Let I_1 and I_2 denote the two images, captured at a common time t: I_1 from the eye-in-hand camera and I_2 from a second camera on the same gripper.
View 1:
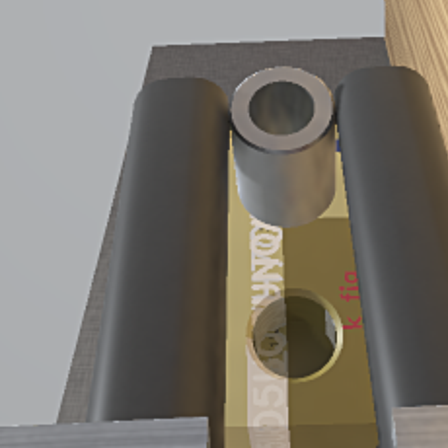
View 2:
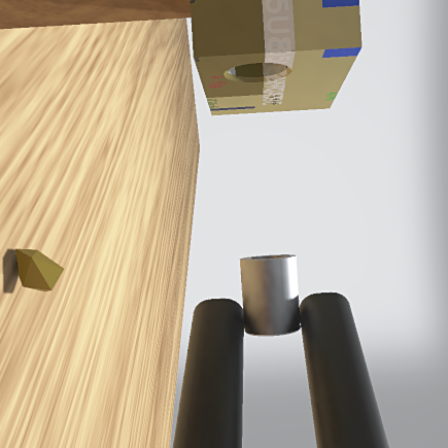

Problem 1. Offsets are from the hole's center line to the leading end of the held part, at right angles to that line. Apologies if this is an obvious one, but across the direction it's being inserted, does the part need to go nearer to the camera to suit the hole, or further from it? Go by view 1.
nearer

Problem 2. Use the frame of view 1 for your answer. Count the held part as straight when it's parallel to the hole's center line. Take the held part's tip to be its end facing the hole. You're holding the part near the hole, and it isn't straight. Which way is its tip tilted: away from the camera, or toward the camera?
toward
